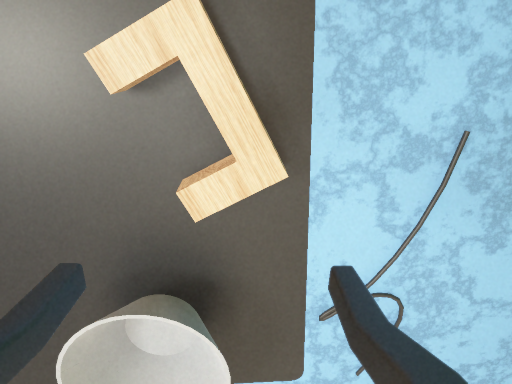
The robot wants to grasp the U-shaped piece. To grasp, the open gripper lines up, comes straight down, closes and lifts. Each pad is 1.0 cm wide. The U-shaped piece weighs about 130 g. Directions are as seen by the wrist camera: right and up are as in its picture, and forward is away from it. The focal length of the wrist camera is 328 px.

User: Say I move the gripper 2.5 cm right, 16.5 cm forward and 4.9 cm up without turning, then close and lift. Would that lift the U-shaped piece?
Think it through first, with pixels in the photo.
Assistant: Open fingertips: (222, 162) and (314, 164)
Their height above the table: 1.2 cm
Way in: a finger hits the U-shaped piece at (211, 174).
Answer: No.

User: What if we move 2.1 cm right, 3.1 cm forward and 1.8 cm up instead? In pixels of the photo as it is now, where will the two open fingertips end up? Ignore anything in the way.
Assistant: (178, 211) and (363, 213)

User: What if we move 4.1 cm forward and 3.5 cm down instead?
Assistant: (134, 334) and (308, 334)

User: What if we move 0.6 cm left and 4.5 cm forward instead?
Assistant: (124, 250) and (294, 252)

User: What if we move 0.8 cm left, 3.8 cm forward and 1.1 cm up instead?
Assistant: (111, 227) and (289, 229)
